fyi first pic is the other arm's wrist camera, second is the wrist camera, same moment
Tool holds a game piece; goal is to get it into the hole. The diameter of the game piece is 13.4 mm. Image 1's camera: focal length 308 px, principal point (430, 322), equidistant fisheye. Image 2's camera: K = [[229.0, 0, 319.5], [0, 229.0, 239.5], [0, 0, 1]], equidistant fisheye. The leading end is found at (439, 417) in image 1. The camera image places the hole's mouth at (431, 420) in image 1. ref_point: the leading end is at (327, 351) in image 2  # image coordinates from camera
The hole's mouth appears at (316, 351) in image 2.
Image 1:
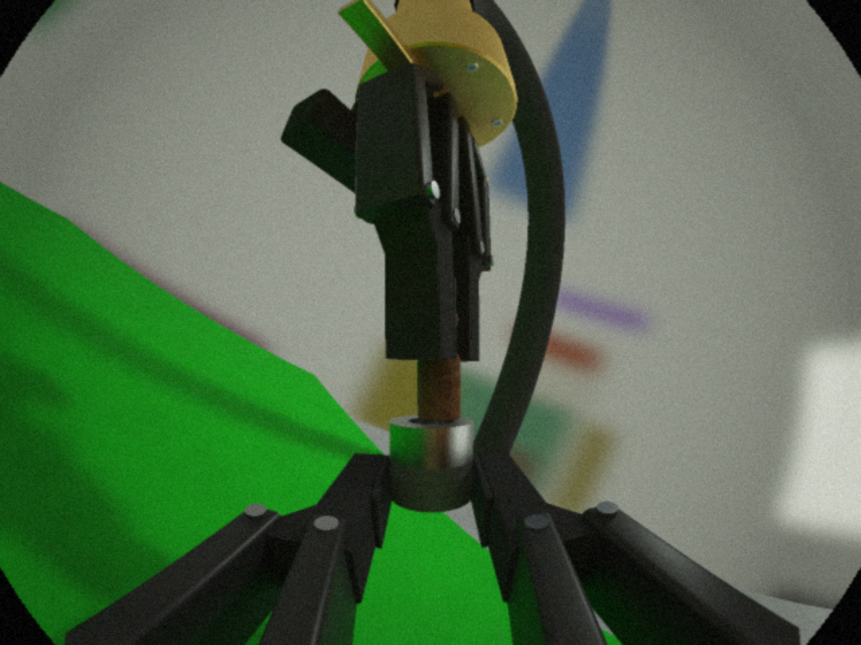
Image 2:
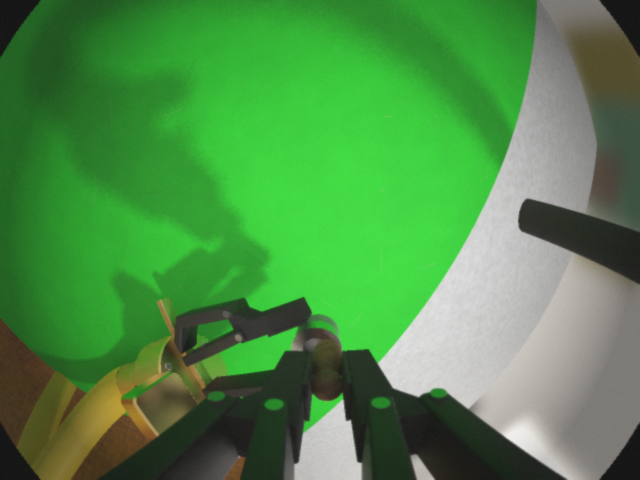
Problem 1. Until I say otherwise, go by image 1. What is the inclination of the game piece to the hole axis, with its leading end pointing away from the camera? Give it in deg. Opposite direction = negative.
1

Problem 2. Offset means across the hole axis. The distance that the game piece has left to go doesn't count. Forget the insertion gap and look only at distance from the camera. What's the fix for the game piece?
Move it toward the camera.

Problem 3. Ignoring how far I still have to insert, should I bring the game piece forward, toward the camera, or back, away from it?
I should bring it forward.

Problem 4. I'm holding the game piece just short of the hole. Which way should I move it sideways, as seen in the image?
Left.

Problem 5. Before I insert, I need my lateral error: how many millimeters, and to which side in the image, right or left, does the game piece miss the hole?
2.4 mm, right
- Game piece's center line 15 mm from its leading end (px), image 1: (439, 369)
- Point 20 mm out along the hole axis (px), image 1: (431, 353)
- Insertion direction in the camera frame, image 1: [0.00, 0.99, -0.16]
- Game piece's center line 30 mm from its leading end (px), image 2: (327, 384)
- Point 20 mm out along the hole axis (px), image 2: (314, 371)
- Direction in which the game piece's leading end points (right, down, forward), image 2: [0.03, 0.05, 1.00]
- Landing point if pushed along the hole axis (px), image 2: (327, 351)
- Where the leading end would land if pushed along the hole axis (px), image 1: (439, 418)
